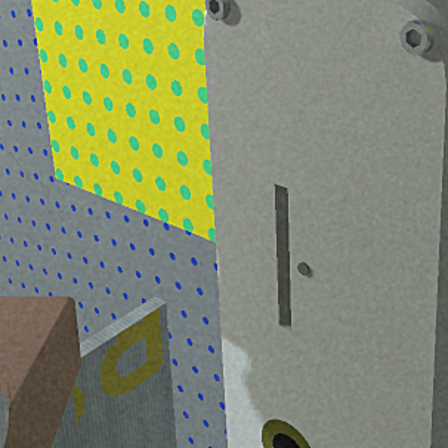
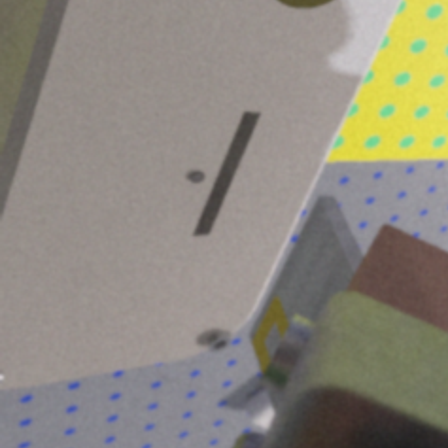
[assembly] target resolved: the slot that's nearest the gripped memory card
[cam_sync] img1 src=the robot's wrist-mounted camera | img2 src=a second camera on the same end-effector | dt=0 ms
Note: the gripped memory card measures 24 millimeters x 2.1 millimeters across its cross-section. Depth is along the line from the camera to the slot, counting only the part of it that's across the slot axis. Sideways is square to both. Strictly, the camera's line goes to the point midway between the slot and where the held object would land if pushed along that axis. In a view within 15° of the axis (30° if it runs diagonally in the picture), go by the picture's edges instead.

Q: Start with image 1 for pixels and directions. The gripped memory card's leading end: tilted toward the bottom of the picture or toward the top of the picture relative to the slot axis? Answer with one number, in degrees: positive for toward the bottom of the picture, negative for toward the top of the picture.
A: -1

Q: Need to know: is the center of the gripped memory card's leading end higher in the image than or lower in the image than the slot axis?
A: Lower

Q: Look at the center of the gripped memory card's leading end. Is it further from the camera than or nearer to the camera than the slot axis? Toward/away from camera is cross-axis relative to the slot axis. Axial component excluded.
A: Further

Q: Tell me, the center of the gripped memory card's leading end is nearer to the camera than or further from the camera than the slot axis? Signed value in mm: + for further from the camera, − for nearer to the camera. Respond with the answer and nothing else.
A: +4.5

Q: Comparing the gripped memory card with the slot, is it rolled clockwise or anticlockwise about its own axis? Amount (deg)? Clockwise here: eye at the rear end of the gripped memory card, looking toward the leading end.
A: 2 degrees clockwise

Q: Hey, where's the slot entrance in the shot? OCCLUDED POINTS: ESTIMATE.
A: (283,259)

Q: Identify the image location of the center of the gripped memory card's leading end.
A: (167,375)

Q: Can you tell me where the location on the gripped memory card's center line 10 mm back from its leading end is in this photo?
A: (107,420)

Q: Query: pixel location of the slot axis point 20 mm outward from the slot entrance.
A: (187,322)

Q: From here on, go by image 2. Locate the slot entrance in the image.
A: (225,175)

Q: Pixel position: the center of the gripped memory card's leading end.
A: (289,265)

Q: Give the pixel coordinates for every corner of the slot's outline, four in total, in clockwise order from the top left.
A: (244,111), (261,112), (209,235), (191,236)

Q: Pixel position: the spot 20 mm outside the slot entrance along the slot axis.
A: (263,277)

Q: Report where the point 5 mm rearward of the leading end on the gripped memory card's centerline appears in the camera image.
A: (301,295)

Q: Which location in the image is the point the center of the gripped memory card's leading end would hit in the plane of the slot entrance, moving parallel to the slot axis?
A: (241,144)

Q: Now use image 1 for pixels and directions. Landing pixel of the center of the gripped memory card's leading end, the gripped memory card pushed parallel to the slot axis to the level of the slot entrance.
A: (282,294)

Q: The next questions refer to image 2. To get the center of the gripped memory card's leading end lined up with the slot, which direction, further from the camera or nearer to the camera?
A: Further
